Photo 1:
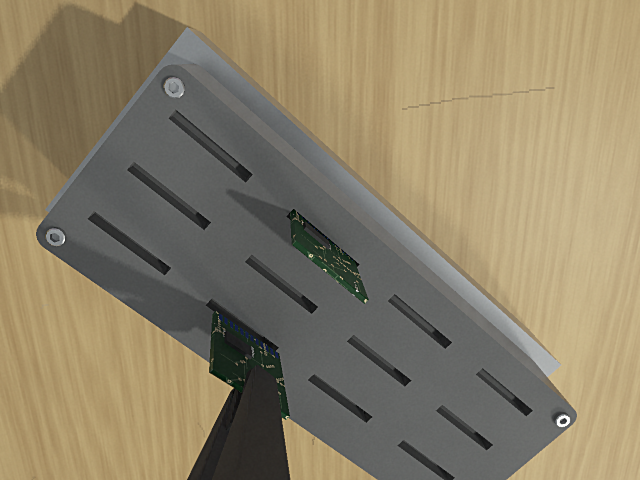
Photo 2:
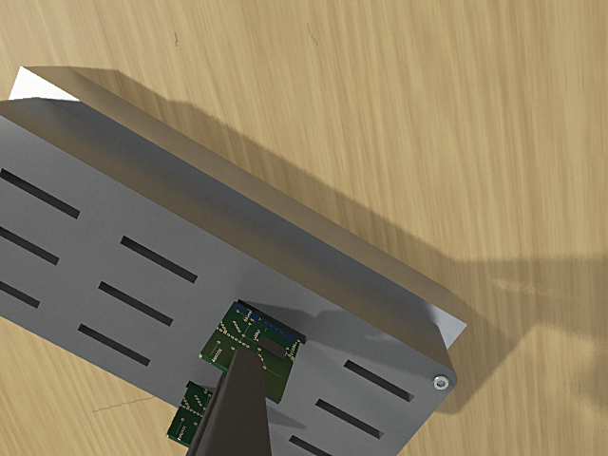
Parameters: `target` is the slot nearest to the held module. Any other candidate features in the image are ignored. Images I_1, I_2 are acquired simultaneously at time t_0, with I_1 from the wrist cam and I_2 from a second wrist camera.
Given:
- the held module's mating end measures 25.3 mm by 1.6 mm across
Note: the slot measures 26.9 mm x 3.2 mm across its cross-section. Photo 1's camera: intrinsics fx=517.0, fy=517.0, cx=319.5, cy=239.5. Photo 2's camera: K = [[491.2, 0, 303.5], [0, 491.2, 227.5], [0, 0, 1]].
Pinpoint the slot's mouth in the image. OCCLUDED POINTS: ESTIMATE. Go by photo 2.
(272, 322)

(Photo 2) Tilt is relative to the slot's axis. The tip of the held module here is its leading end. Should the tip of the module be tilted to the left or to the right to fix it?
The tip should be tilted to the left.

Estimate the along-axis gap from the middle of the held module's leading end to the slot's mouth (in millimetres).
2 mm

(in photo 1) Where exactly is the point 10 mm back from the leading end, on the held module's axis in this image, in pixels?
(247, 351)

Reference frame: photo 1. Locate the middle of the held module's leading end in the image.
(246, 334)

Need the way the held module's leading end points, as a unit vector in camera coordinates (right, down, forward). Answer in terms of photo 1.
[-0.17, -0.34, 0.93]

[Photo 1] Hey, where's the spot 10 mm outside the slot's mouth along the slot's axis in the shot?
(240, 343)

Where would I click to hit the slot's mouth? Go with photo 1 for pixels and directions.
(242, 326)

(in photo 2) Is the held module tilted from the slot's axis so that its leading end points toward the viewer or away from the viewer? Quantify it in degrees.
Toward, 2°

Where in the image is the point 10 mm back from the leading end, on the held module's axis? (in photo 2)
(258, 338)

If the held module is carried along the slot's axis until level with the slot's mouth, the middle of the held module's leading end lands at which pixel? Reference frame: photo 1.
(247, 330)

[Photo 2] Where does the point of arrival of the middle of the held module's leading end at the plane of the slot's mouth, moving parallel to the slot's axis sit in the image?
(267, 319)

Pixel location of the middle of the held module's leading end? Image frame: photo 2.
(266, 322)

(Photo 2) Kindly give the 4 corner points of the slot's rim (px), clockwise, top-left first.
(238, 298), (309, 337), (304, 344), (234, 306)

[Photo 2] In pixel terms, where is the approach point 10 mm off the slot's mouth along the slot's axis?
(267, 338)

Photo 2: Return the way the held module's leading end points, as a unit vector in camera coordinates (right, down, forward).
[0.17, -0.32, 0.93]

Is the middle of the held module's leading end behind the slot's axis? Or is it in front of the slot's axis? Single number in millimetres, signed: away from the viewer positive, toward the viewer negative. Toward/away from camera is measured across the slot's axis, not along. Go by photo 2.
-1

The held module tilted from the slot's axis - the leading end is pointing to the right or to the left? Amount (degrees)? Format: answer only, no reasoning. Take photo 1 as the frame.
Left, 6°

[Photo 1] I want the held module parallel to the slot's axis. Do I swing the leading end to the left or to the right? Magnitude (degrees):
Right, 6°
